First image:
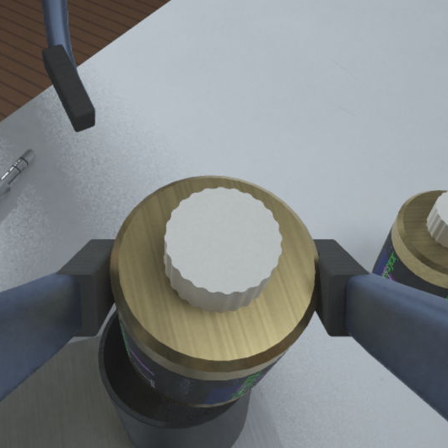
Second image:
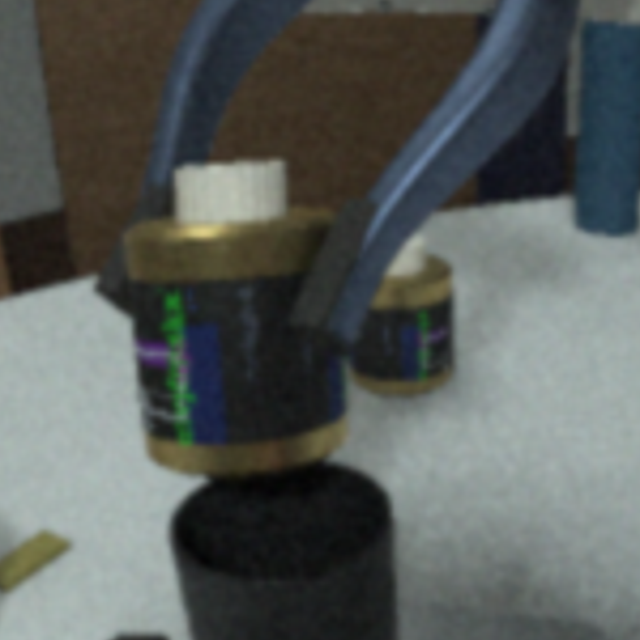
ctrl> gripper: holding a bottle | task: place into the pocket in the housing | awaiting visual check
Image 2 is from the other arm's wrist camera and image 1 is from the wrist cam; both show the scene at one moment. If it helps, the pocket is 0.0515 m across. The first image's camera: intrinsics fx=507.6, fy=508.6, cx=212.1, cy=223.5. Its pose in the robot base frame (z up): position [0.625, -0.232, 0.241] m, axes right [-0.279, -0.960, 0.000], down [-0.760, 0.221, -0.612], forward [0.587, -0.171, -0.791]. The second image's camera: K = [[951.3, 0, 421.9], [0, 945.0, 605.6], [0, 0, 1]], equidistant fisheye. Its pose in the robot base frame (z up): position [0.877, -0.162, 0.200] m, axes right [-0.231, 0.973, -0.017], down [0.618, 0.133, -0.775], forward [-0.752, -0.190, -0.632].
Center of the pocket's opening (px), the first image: [177, 346]
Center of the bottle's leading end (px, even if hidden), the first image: [201, 328]
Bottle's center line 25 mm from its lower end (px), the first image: [207, 303]
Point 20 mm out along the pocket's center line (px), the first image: [174, 320]
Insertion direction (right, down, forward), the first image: [0.00, 0.61, 0.79]
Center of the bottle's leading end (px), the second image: [247, 446]
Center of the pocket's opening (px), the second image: [279, 514]
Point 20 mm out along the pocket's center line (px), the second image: [270, 442]
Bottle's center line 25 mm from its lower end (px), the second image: [240, 344]
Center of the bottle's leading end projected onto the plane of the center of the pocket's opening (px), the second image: [255, 503]
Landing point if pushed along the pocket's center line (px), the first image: [201, 350]
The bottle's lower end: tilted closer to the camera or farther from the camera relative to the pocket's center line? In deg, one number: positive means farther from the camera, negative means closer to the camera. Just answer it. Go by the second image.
-11.0
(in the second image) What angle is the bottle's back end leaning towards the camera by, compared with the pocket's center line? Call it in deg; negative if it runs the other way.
-11.0
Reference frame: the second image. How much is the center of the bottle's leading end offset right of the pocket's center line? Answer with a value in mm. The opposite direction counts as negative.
-6
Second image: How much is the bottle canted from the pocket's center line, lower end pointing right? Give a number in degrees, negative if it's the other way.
-2.7
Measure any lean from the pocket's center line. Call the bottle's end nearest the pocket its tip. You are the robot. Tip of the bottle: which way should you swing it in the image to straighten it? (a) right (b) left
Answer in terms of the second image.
a
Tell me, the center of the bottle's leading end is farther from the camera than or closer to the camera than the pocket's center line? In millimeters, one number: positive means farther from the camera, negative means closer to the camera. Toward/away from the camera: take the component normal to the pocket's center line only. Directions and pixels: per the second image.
7
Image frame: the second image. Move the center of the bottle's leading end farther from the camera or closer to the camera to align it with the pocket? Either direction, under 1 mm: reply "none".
Closer
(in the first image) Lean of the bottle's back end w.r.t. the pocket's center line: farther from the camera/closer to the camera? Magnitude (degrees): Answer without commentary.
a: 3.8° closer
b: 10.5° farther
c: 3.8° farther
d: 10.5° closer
d
